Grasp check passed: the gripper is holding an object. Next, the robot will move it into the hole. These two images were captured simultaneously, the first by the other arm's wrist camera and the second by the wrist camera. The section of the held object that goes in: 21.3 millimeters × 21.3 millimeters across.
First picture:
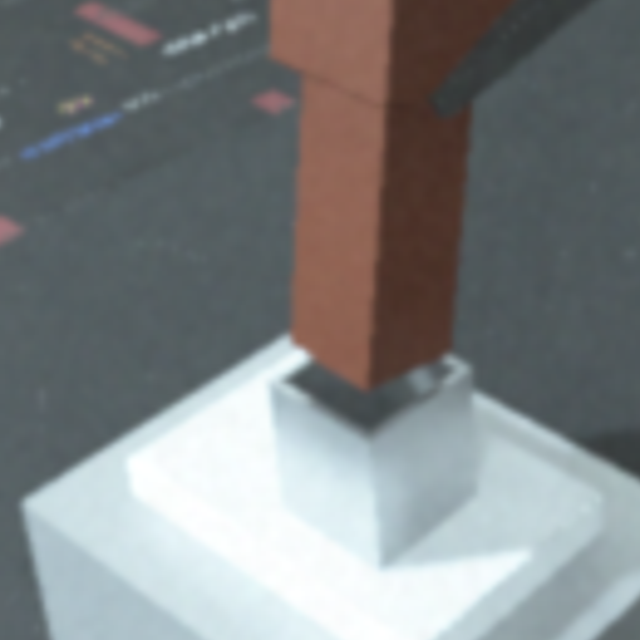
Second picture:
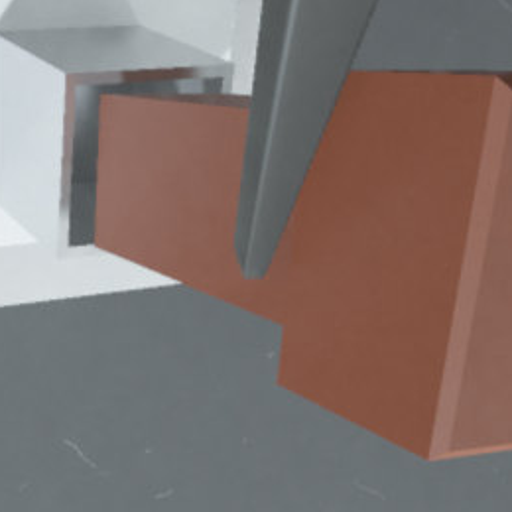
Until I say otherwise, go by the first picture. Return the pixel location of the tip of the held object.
[371, 350]

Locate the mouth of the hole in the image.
[369, 374]

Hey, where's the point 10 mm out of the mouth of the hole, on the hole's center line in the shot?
[366, 332]

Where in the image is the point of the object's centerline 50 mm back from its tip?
[387, 102]

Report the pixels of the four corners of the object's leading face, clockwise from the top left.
[290, 345], [375, 312], [451, 355], [366, 391]

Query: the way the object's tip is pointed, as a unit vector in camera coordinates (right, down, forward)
[-0.10, 0.92, 0.37]

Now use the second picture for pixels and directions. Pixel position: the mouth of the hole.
[144, 163]

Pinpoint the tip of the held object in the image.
[163, 170]

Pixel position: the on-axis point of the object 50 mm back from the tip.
[376, 219]

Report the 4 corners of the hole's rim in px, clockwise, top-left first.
[76, 85], [223, 76], [203, 232], [67, 247]

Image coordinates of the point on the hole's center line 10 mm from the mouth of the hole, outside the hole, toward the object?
[174, 183]

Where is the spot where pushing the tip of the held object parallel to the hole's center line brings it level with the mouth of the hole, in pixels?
[146, 160]

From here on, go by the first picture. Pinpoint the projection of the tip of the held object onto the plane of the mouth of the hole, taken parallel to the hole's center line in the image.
[373, 374]

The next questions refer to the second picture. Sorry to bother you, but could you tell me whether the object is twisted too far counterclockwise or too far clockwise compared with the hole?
Clockwise

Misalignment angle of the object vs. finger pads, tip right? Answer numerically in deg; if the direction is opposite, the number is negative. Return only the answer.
-11

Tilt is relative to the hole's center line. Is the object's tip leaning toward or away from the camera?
It's leaning away from the camera.

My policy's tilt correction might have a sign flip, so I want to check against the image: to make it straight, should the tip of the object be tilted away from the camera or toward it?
The tip should be tilted toward the camera.

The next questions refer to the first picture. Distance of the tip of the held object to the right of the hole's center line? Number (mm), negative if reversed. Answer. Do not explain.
+0.6

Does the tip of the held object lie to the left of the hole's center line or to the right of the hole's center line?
right
